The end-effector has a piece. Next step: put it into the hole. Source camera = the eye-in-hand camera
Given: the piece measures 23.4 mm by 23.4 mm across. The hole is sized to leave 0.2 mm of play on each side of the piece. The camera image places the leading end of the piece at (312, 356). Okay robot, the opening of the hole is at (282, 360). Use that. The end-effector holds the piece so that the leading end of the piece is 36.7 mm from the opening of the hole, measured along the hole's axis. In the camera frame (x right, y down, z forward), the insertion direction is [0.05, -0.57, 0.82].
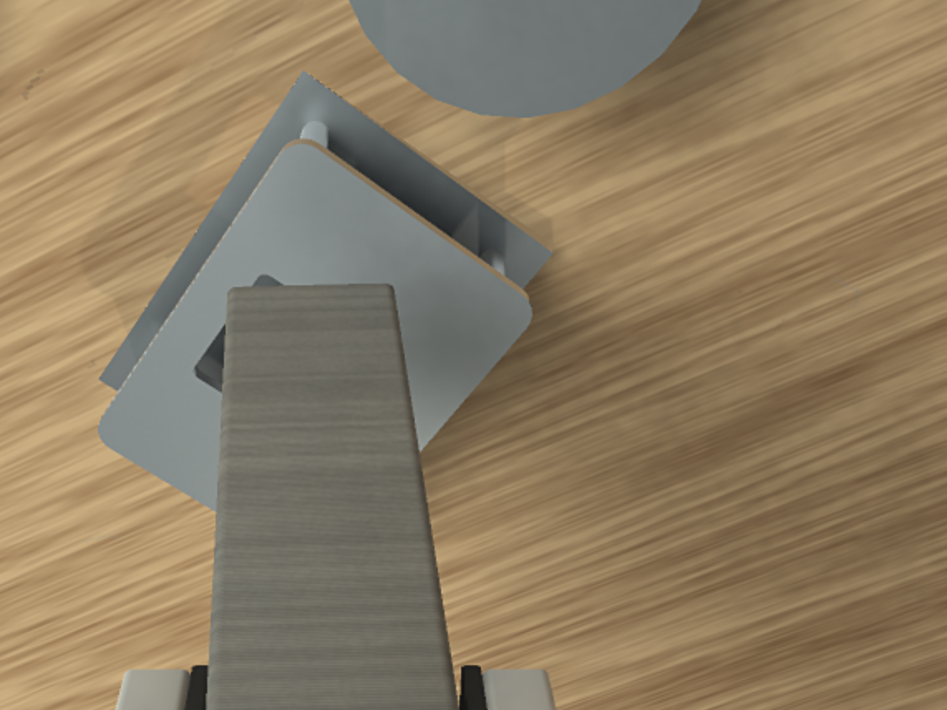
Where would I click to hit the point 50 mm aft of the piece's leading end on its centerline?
(323, 576)

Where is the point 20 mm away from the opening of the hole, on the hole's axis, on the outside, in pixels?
(271, 414)

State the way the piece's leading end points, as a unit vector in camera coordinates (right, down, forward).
[-0.05, -0.63, 0.77]

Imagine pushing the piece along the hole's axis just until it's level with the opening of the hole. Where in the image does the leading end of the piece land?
(329, 259)

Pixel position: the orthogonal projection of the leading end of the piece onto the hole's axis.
(259, 467)

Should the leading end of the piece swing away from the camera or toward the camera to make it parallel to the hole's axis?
Away

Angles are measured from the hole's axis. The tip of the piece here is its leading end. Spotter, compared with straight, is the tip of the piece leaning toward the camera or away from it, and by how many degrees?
Toward the camera, 3.1°

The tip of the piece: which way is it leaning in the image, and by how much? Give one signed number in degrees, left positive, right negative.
6.5°

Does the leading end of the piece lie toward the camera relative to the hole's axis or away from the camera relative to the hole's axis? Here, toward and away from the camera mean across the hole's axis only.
Toward

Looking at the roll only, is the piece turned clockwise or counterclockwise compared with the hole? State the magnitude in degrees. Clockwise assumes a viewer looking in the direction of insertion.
Counterclockwise, 35.1 deg

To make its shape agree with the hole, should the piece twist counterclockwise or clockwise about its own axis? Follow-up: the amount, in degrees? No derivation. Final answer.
Clockwise, 35.1 deg
